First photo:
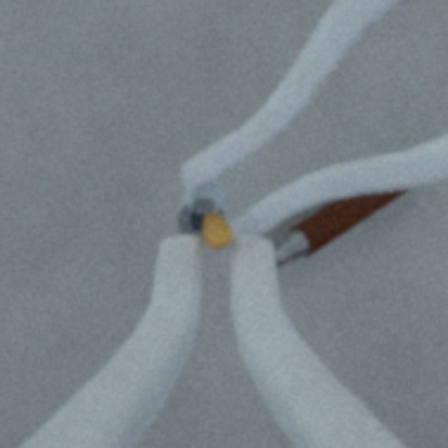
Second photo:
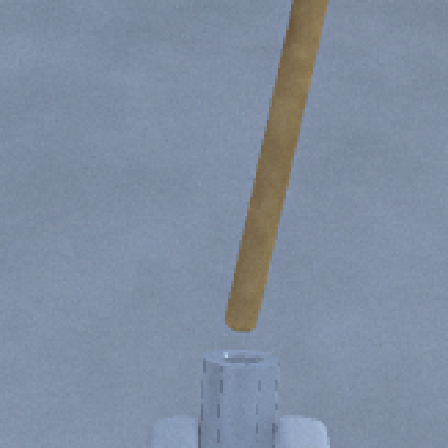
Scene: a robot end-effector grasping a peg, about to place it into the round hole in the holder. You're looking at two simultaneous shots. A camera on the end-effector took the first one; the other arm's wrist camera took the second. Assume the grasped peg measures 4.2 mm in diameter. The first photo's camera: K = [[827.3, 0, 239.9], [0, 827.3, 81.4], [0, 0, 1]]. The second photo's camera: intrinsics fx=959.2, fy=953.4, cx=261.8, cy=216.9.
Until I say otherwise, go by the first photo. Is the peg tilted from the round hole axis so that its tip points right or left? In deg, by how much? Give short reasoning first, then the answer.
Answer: Tip at [214, 222]
50 mm back along its center line: [217, 233]
If it were straight, that would be at [212, 296]
The difference has a component of 5.2 px right
At about 6.93 px/mm, that's 5.2 / 6.93 = 0.8 mm
Its rear end leans asin(0.8 / 50) = 1° that way, so its tip points left
=> Left, 1°
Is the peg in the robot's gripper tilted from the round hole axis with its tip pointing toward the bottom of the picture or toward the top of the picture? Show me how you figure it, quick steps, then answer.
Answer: Tip at [214, 222]
50 mm back along its center line: [217, 233]
If it were straight, that would be at [212, 296]
The difference has a component of 61.2 px toward the top of the picture
At about 6.84 px/mm, that's 61.2 / 6.84 = 8.9 mm
Its rear end leans asin(8.9 / 50) = 10° that way, so its tip points toward the bottom of the picture
=> Down
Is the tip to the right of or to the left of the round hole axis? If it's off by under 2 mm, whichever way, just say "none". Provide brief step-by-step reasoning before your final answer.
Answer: Tip at [214, 222], round hole at [202, 221]
Gap along the axis ≈ 4.5 mm
Pushed straight in, it lands at [214, 217]
Its miss has a component of 12.0 px right
Scale that way ≈ 4.77 px/mm
Offset = 12.0 / 4.77 = 2.5 mm
=> Right
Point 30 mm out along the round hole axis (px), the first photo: [198, 258]
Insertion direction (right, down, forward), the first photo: [-0.03, -0.05, 1.00]
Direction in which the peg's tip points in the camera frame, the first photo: [-0.04, 0.13, 0.99]
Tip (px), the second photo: [239, 328]
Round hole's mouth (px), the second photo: [241, 358]
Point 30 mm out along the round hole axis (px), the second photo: [255, 130]
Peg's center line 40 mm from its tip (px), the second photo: [307, 17]
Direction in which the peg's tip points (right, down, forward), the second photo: [-0.21, 0.96, 0.18]
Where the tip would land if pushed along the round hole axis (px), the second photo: [237, 363]
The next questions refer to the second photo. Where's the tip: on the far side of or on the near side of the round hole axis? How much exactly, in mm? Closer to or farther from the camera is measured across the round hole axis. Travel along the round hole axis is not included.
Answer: Near side, 2.6 mm
